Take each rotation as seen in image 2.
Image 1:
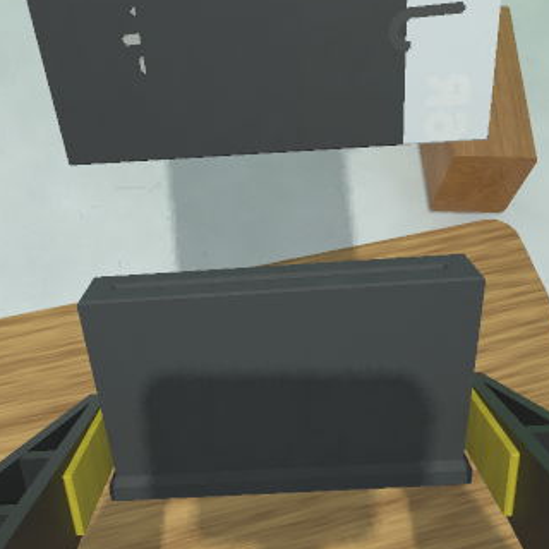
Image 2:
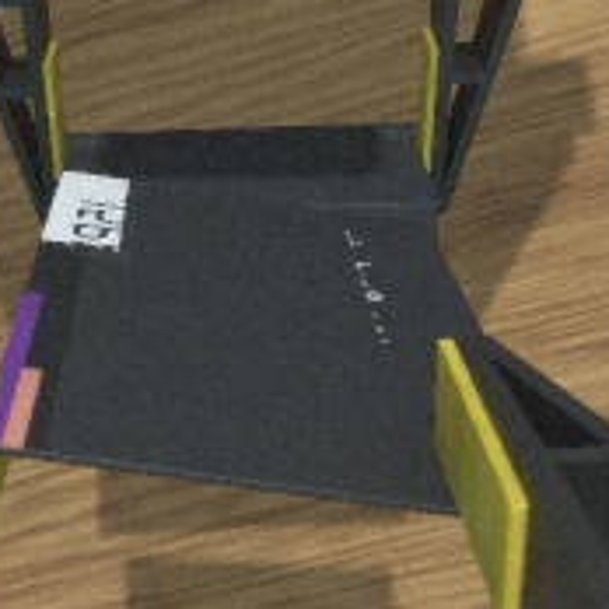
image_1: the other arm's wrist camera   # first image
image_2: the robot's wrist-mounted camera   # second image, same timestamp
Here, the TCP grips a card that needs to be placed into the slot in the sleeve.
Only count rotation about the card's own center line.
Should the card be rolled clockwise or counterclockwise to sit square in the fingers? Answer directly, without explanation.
counterclockwise
